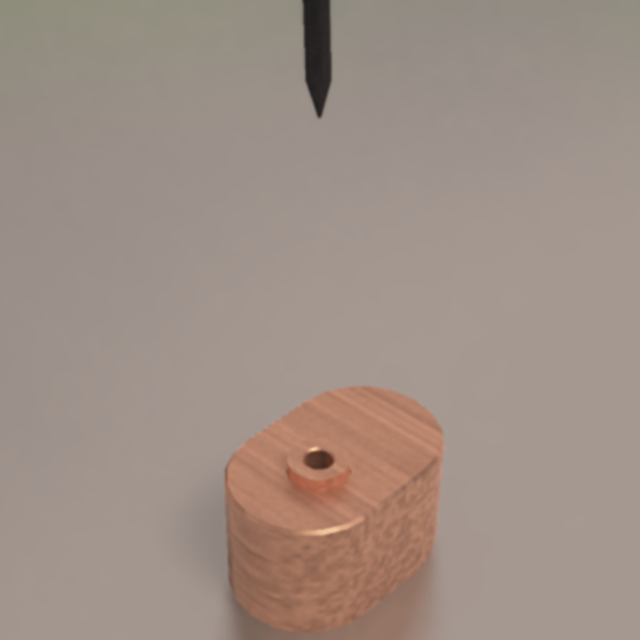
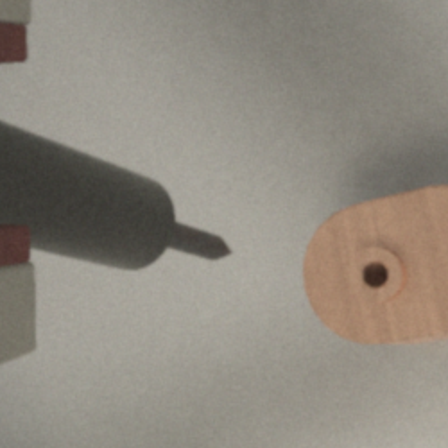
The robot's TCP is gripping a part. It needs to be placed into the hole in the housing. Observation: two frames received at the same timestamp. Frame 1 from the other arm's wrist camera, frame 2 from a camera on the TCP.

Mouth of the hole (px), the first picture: x=318, y=458
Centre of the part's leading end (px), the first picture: x=319, y=117
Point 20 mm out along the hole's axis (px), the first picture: x=320, y=318
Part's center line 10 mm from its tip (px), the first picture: x=316, y=16
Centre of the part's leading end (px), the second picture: x=230, y=252
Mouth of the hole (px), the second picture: x=374, y=274
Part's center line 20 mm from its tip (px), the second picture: x=130, y=222
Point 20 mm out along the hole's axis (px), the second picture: x=320, y=266
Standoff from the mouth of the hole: 44.0 mm
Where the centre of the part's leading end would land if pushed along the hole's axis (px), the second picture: x=372, y=274
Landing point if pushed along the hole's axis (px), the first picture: x=316, y=459

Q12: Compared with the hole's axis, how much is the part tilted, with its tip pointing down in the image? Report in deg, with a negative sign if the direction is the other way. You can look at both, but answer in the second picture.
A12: 4

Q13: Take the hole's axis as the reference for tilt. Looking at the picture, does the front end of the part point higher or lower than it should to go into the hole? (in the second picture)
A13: lower

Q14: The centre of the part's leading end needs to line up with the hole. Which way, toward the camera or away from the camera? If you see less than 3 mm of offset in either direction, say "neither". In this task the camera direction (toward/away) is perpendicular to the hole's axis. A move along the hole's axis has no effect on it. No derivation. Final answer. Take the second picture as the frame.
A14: neither
